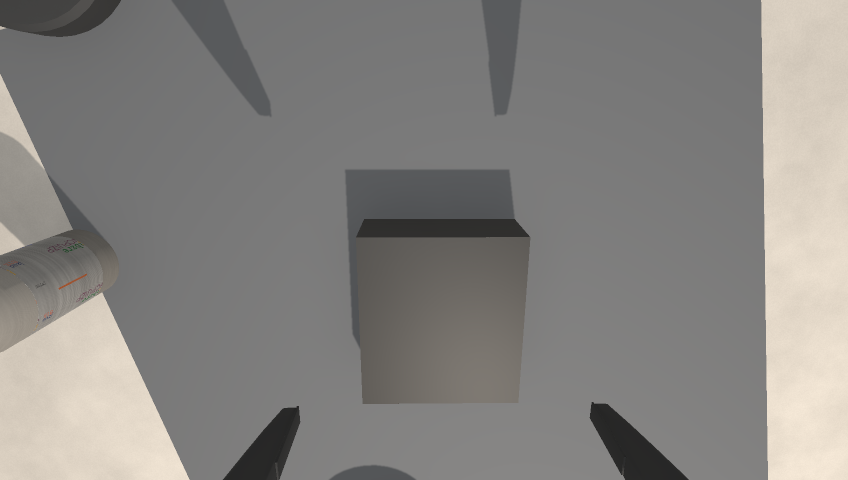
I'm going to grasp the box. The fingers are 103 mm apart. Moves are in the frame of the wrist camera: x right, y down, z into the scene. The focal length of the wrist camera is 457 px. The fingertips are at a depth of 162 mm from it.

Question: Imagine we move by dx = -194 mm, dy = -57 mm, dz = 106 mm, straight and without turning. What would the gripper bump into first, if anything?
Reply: The bottle
